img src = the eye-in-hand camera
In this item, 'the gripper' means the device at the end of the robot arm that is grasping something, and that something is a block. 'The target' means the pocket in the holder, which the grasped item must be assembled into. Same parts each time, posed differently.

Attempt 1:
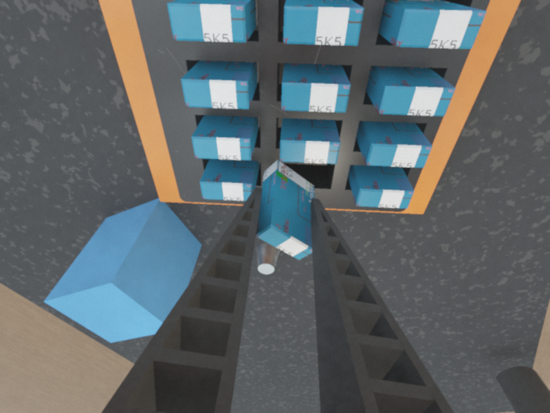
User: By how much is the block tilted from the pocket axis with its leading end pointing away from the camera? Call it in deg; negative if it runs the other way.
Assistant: -8
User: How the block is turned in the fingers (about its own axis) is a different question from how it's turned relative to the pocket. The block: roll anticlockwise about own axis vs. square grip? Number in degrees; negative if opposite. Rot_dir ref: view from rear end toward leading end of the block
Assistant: -30
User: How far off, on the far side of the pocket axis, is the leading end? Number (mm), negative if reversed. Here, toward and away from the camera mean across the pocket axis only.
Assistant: -0.9
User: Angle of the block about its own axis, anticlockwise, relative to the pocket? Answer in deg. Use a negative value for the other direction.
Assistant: -40
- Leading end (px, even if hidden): (289, 177)
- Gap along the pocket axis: 3.0 mm

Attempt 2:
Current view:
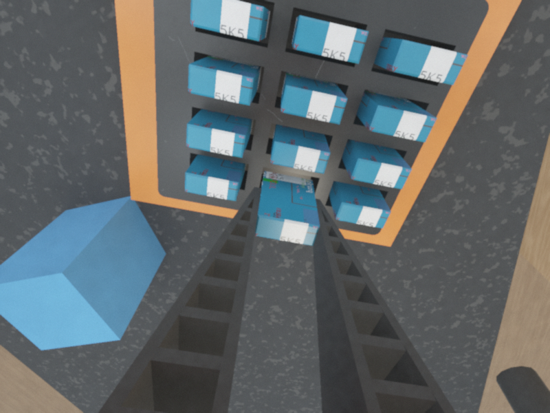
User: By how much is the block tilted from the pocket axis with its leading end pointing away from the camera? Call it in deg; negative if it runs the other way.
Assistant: 0
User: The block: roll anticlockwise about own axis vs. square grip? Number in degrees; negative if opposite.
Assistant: 0
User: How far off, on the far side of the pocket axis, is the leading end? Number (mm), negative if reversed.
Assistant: -2.3
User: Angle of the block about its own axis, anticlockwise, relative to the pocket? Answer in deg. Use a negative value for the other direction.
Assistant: 0
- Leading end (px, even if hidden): (286, 183)
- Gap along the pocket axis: 2.3 mm

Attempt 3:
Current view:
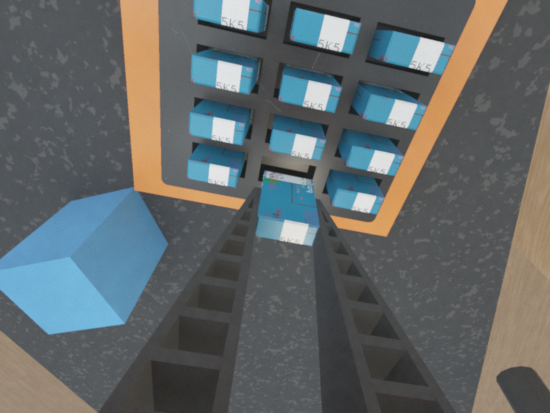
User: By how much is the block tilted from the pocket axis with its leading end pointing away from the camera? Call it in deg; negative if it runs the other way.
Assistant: 0
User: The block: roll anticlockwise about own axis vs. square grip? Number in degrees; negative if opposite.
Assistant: 0
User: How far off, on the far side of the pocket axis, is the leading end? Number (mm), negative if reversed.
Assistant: 0.0
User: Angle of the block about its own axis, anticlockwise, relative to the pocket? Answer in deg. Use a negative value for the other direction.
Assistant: 0
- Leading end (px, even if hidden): (286, 183)
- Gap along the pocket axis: 11.1 mm

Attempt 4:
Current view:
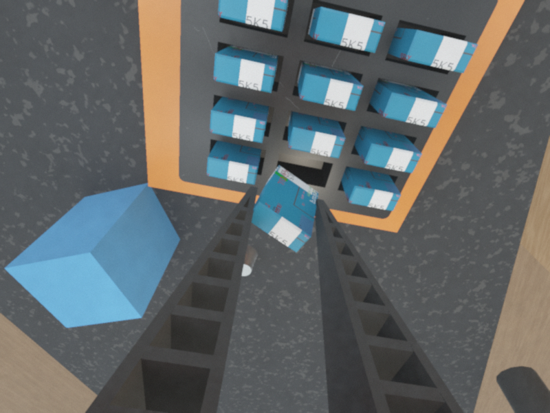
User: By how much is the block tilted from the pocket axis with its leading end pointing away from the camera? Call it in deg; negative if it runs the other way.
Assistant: 5
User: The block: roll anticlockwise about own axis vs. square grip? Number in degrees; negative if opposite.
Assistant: -21
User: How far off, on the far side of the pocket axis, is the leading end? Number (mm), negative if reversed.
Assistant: 1.0
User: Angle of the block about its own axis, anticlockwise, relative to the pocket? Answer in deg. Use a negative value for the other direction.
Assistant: -21
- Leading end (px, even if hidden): (293, 185)
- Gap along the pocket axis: 14.0 mm

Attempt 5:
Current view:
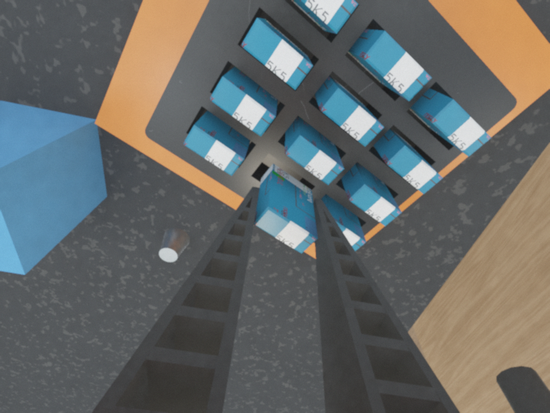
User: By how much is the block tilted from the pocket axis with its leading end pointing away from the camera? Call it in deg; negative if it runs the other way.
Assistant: 0
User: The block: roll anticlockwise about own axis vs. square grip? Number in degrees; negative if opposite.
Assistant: -25
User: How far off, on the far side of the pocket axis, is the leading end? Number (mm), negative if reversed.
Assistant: 1.2
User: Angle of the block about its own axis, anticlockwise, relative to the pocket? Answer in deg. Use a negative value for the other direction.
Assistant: 0
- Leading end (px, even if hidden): (286, 183)
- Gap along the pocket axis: 0.2 mm

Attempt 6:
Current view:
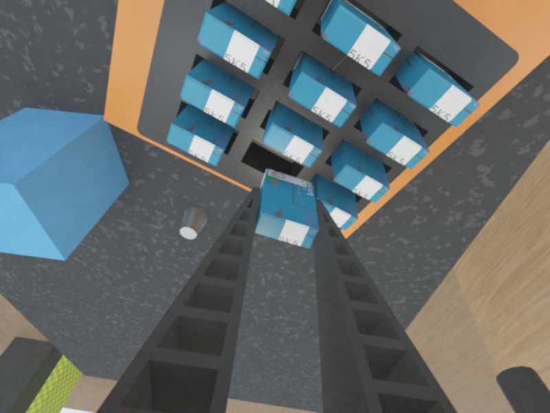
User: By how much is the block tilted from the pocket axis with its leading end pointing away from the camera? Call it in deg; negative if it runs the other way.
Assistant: 9
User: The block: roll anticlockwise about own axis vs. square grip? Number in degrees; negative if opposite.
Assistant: -7
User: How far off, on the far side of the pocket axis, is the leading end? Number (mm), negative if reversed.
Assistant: 5.2
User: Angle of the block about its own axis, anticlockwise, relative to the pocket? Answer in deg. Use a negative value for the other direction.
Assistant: 10
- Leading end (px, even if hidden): (286, 183)
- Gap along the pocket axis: 6.9 mm
